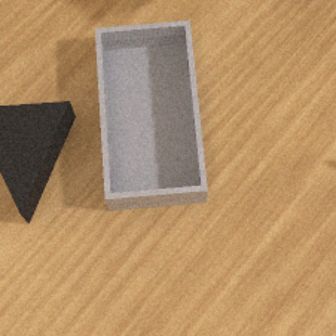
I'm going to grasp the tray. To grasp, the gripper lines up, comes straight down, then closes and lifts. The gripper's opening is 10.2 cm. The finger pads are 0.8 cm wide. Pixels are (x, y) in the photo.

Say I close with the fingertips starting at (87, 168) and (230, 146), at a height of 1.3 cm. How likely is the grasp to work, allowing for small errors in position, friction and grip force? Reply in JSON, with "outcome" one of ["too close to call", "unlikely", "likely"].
{"outcome": "likely"}
